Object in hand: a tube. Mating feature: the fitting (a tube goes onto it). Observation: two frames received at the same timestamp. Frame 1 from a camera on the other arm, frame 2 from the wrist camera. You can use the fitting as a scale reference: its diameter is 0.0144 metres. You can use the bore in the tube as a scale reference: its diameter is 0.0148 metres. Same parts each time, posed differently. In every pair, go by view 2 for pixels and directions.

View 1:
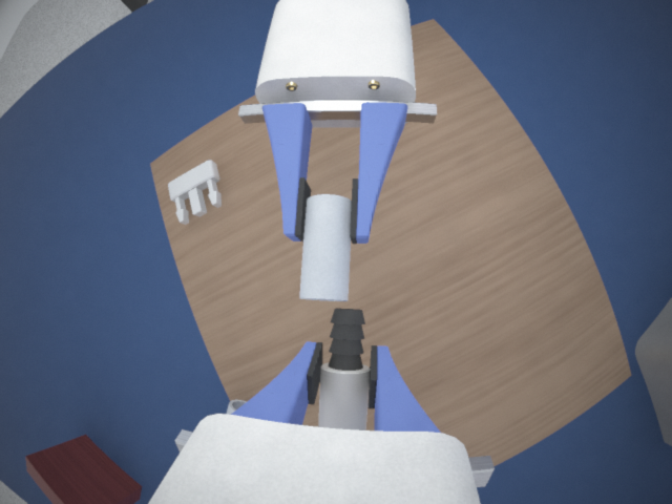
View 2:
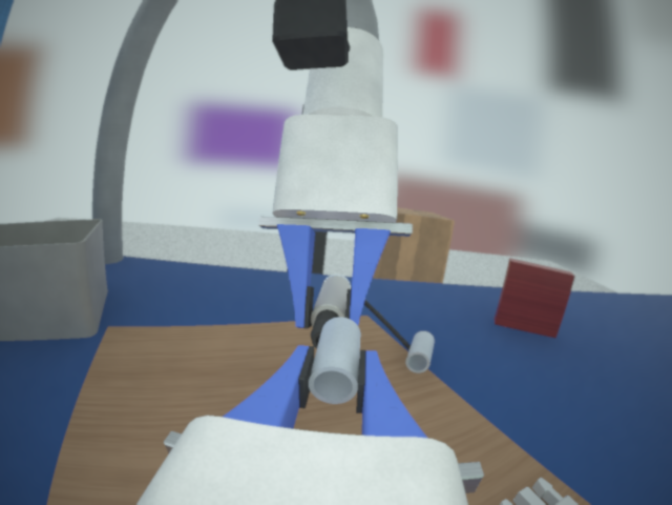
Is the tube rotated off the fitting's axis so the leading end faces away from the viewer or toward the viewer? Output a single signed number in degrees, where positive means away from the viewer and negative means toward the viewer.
-2

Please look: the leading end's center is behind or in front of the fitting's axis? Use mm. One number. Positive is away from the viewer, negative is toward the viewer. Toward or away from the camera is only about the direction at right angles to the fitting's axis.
-8.2
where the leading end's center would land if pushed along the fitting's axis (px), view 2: (341, 330)
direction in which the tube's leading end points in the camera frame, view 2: [0.07, -0.29, 0.95]

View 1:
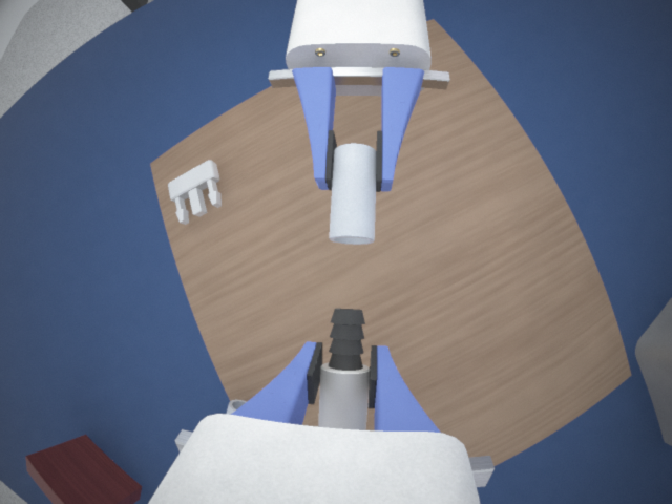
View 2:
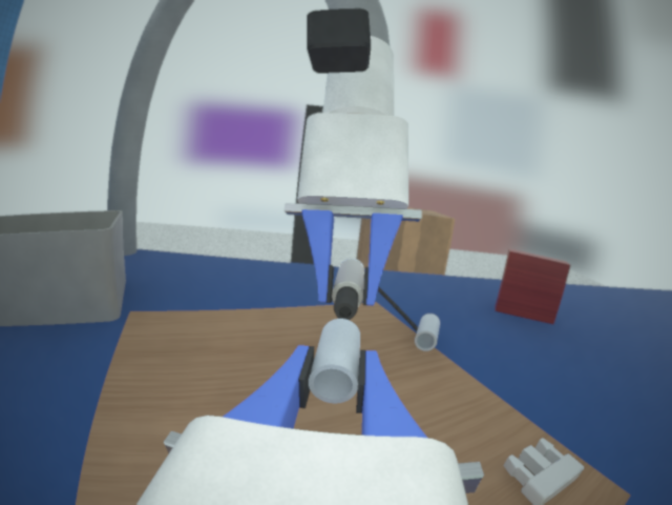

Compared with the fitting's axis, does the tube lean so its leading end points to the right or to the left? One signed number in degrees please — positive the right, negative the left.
0

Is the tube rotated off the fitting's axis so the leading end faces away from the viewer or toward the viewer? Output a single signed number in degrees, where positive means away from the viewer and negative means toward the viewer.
0

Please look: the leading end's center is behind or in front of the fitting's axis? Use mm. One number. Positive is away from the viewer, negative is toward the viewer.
0.0
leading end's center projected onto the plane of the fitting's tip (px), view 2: (344, 312)
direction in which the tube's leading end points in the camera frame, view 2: [0.07, -0.25, 0.97]

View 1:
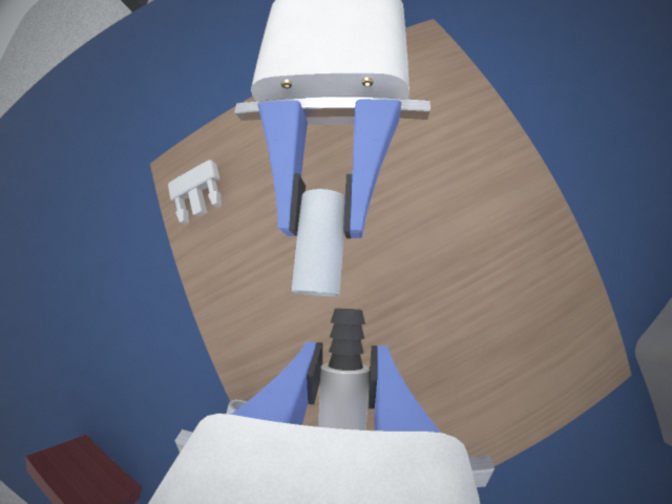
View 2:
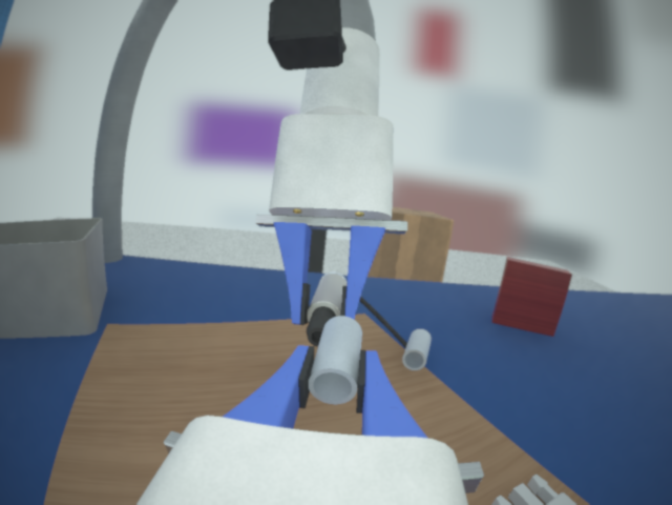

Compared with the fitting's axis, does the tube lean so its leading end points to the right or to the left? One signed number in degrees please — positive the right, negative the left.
1

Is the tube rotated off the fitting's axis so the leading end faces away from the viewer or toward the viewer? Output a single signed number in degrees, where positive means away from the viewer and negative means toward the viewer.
-5

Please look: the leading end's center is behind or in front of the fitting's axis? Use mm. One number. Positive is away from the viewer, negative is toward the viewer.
-8.9
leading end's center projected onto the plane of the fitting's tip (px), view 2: (343, 327)
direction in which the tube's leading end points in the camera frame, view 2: [0.10, -0.32, 0.94]

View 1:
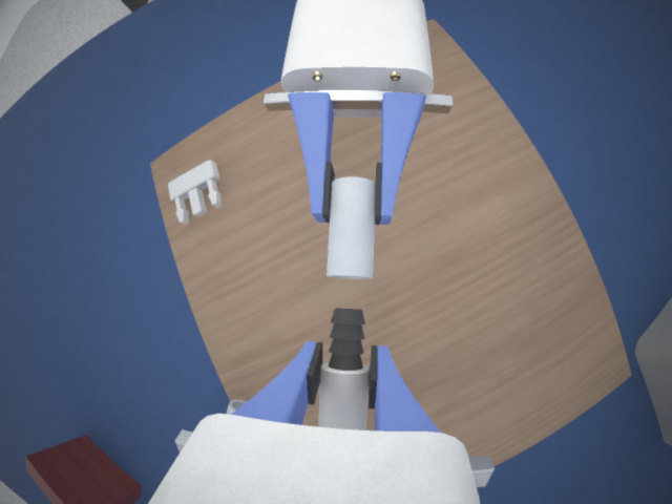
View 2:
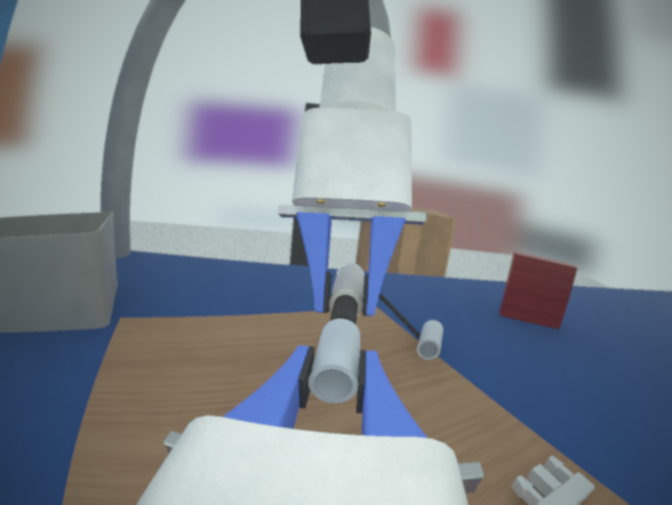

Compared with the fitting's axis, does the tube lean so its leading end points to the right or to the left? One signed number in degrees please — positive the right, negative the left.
0

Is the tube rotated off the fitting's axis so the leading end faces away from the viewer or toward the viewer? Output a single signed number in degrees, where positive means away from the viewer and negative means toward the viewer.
0
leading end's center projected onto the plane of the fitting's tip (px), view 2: (342, 324)
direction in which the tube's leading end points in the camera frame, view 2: [0.07, -0.25, 0.97]
